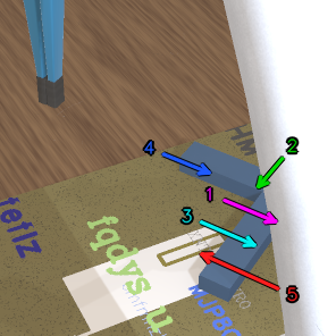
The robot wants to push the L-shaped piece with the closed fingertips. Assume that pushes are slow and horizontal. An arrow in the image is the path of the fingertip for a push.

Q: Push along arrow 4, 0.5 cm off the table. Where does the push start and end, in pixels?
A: From [163, 154] to [208, 172]

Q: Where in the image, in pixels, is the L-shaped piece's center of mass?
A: [243, 209]

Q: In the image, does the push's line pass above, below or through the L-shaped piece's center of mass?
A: Above it

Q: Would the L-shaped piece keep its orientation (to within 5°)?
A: No.
